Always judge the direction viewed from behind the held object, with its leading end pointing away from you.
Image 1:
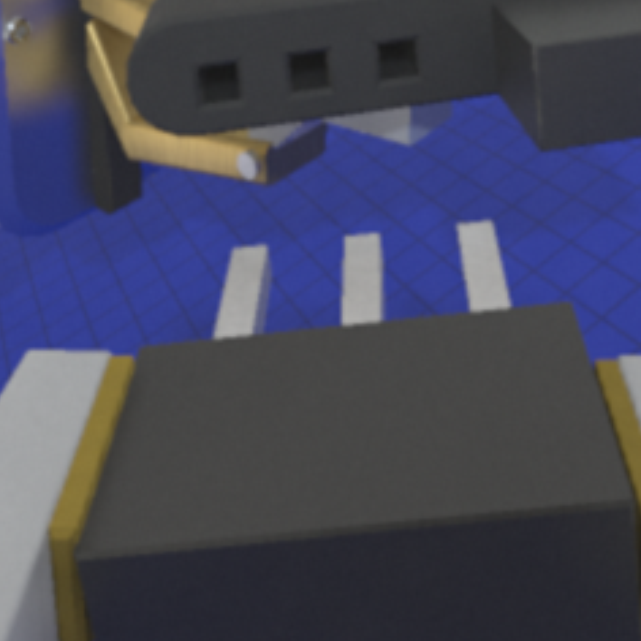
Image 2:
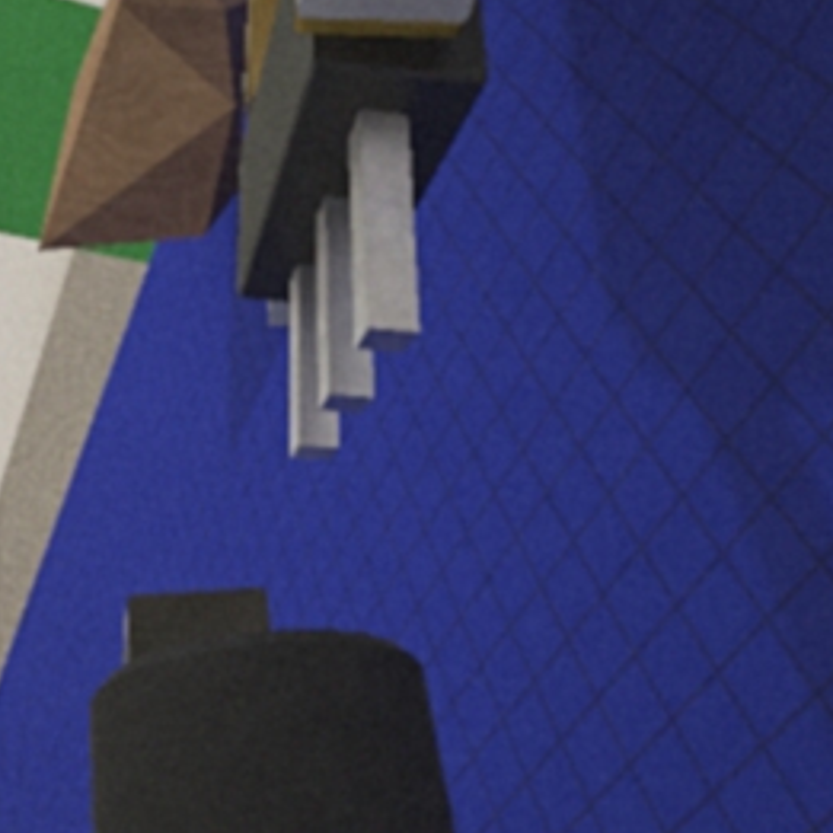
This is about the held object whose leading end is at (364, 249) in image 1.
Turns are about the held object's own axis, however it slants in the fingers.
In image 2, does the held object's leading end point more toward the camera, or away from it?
Toward
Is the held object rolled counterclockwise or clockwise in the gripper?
Counterclockwise
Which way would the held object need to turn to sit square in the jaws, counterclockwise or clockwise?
Clockwise
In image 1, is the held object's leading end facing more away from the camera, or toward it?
Away
